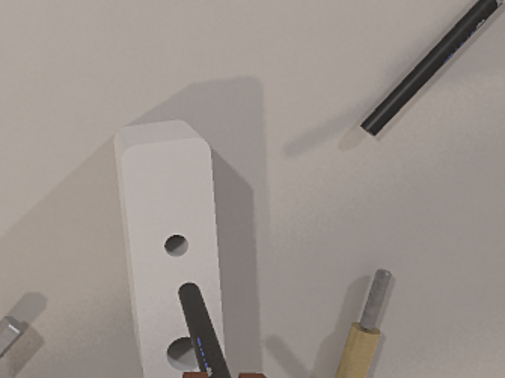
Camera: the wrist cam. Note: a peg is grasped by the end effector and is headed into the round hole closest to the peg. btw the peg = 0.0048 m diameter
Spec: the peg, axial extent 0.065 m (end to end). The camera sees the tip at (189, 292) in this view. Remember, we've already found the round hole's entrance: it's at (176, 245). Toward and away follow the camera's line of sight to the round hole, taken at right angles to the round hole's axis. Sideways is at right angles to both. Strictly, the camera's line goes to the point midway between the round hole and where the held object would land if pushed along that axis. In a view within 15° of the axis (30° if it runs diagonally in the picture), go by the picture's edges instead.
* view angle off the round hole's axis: 20.9°
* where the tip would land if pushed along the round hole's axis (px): (173, 255)
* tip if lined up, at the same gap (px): (193, 282)
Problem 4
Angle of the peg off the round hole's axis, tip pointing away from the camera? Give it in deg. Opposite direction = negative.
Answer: -0.8
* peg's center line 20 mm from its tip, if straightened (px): (206, 333)
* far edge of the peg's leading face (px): (193, 301)
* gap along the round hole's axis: 24.1 mm
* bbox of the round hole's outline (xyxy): [164, 234, 188, 256]
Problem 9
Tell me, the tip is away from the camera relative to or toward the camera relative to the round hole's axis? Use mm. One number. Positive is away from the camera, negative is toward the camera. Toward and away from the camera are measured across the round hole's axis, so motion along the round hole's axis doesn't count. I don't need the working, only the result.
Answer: 1.9
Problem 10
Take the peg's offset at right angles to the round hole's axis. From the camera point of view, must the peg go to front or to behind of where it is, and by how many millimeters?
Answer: To front, 1.9 mm
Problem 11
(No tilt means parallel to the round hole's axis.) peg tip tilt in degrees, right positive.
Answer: 2.4
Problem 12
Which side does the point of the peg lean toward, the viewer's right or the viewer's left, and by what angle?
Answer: The viewer's right, 2.4°
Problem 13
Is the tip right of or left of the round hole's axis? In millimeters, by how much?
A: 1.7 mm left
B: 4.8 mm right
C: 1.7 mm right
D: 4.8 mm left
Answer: A
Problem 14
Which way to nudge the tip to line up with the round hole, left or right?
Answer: right
